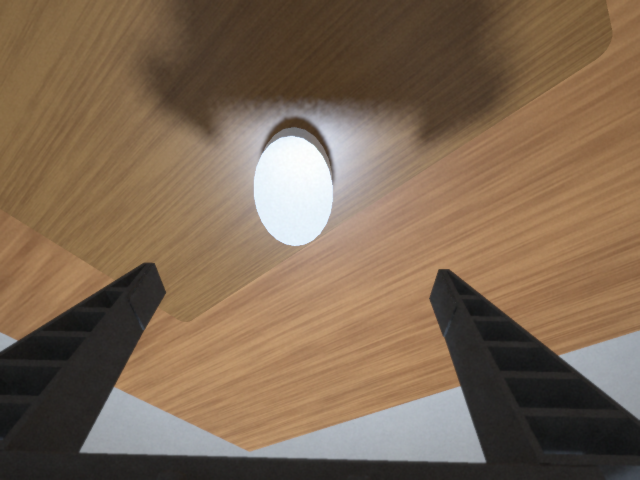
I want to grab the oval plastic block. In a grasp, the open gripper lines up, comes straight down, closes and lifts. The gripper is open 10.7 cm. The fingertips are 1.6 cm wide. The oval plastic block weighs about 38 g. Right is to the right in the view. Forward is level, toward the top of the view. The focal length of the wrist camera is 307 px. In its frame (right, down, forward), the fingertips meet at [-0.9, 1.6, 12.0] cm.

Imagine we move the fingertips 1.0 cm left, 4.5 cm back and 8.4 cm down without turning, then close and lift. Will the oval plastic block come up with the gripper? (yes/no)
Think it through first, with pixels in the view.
Open fingertips: [218, 242] and [371, 245]
Their height above the table: 0.7 cm
Way in: clear.
The fingers overlap it by 0.9 cm from their tips.
They meet a corner or a slope.
That's too steep for friction to hold.
Answer: no
